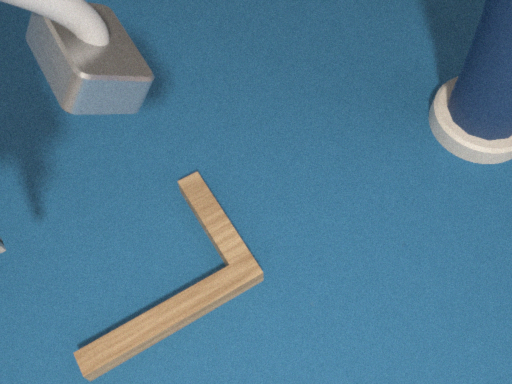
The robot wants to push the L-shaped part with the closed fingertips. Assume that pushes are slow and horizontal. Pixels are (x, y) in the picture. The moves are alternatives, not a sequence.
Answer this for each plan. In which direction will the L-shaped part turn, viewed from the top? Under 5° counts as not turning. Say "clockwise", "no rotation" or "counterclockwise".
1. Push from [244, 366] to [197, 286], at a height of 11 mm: no rotation
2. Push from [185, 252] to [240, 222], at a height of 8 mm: clockwise
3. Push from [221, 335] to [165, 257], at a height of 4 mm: clockwise
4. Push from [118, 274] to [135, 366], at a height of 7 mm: counterclockwise
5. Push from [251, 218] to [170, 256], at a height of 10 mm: counterclockwise
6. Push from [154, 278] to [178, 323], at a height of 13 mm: counterclockwise
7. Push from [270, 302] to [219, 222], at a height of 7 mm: counterclockwise
